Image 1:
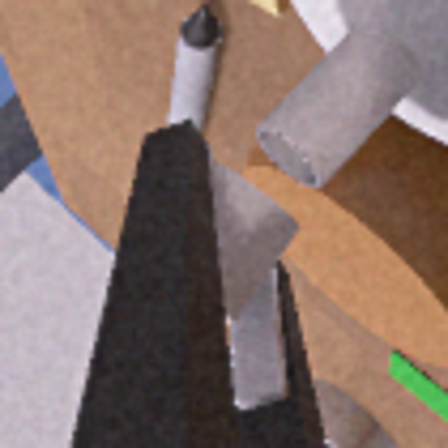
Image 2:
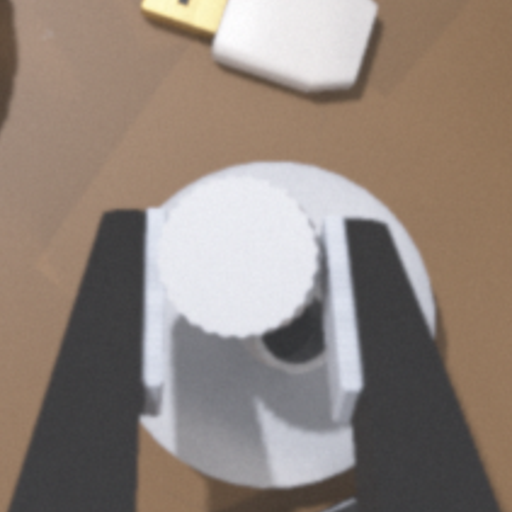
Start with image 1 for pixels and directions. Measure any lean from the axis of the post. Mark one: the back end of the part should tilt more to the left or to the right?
left

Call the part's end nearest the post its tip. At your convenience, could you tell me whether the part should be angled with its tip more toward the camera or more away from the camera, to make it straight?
Away

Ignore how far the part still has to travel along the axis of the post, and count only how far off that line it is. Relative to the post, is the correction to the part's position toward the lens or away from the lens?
Toward the lens

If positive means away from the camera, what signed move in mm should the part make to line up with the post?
-9.7 mm

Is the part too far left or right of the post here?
left
